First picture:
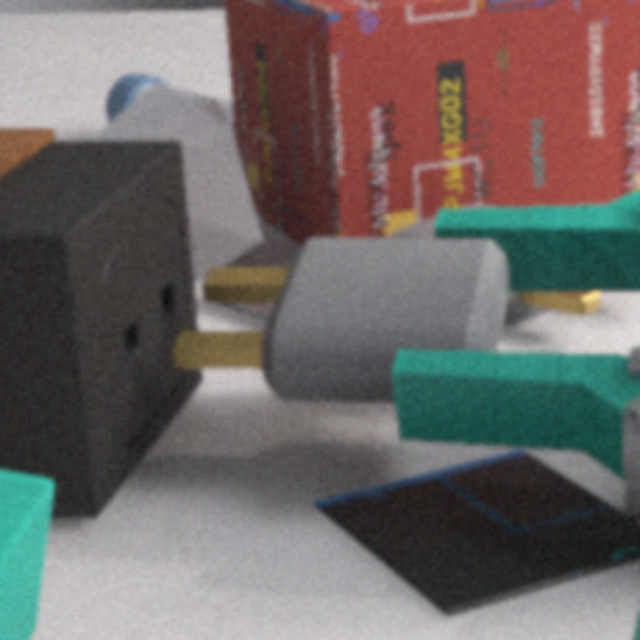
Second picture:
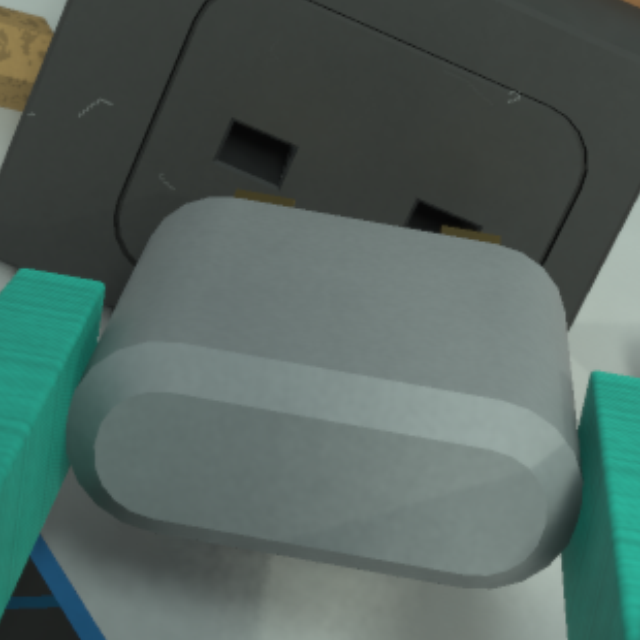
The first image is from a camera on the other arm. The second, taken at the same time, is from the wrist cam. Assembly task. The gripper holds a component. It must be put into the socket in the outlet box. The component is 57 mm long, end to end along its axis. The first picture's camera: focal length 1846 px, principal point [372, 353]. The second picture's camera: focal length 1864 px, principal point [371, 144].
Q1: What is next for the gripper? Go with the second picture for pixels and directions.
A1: Twist the component 14° clockwise, as seen from its back end. Shift the component 3 mm left and 1 mm closer to the camera. Then slide it straight in.
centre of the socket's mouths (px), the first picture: [150, 319]
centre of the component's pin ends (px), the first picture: [191, 316]
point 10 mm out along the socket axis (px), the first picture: [202, 320]
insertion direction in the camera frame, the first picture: [-0.98, -0.02, 0.20]
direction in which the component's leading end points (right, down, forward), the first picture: [-0.98, -0.02, 0.20]
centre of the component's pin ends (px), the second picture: [365, 228]
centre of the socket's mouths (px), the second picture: [347, 194]
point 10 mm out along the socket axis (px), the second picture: [340, 225]
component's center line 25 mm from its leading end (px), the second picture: [349, 320]
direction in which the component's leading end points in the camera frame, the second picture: [0.06, -0.30, 0.95]
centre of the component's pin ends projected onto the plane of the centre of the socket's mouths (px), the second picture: [369, 205]
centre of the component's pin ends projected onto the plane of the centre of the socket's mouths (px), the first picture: [155, 315]
